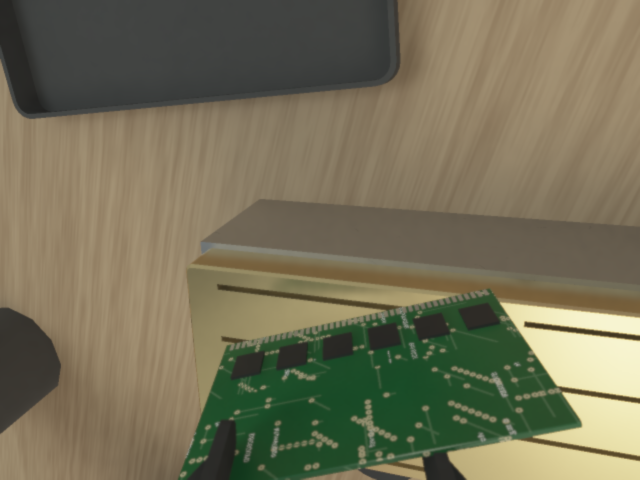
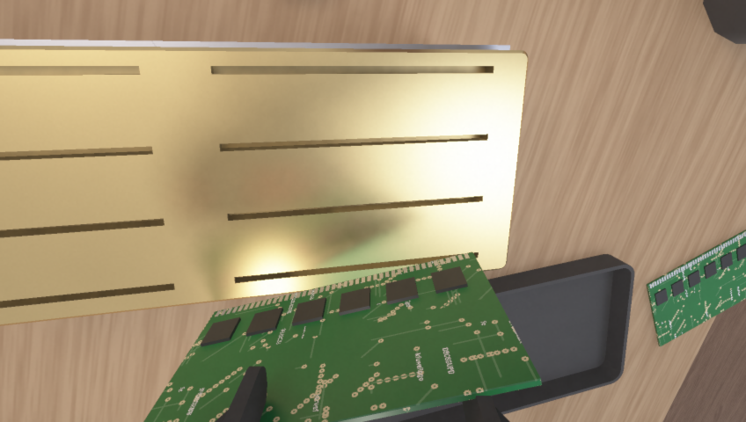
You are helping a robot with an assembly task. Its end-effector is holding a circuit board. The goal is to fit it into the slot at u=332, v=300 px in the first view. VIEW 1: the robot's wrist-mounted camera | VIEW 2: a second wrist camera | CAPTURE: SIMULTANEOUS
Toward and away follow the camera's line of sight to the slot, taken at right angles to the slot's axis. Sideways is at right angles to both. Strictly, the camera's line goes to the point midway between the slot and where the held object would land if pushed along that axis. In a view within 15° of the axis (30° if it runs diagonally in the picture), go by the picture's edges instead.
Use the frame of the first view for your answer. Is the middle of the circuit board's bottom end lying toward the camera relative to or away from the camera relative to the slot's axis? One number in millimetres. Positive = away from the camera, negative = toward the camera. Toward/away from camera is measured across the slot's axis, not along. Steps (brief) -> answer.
The first view: leading end at (355, 319), slot at (332, 300)
The second view: leading end at (341, 284), slot at (364, 266)
Let g be the gap along the axis, d the offset away from the first view's camera, and s the offset to the right in the first view
s ≈ 9.5 mm
In the first view it looks 2.0 mm out along the axis: 0.51 g + 0.86 d - 0.05 s = 2.0
In the second view it looks 1.7 mm out along the axis: 0.47 g - 0.64 d - 0.61 s = 1.7
Solving: g = 11.0 mm, d = -3.6 mm
Answer: -3.6

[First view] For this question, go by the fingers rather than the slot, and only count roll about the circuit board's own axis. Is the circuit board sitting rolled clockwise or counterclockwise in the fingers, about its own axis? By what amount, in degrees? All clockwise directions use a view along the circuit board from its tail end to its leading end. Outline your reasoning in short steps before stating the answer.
Across its leading end, its midline runs from (233, 345) to (483, 291)
Square in the fingers, that would run from (227, 318) to (484, 320)
So it's rolled about 14° counterclockwise
Answer: counterclockwise, 14 deg

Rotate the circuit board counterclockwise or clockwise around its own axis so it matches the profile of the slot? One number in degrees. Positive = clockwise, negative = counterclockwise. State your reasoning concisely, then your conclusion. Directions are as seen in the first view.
Across its leading end, its midline runs from (233, 345) to (483, 291)
Matched to the slot, that would run from (227, 318) to (484, 320)
So it's rolled about 14° counterclockwise
Answer: +14

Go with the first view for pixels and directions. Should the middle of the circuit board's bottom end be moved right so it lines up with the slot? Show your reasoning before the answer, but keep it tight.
Leading end at (355, 319), slot at (332, 300)
Gap along the axis ≈ 10.8 mm
Pushed straight in, it lands at (361, 304)
Its miss has a component of 27.1 px right
Scale that way ≈ 2.86 px/mm
Offset = 27.1 / 2.86 = 9.5 mm
Answer: no

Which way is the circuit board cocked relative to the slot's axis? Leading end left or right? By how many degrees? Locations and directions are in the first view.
left, 13 deg

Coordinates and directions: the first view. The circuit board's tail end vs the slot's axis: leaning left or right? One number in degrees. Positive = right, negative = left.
+13
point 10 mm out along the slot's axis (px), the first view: (325, 314)
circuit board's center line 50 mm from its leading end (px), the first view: (365, 429)
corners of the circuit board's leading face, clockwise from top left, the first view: (232, 343), (483, 289), (483, 293), (234, 347)
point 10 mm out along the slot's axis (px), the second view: (370, 279)
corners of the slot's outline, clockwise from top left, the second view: (238, 276), (475, 252), (474, 258), (239, 282)
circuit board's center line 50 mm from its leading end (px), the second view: (325, 391)
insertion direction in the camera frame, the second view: [-0.23, -0.31, 0.92]
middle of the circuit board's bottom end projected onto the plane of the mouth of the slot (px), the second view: (336, 270)

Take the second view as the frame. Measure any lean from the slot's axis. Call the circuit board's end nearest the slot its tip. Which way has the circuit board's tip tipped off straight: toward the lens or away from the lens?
Away from the lens, by 5°.
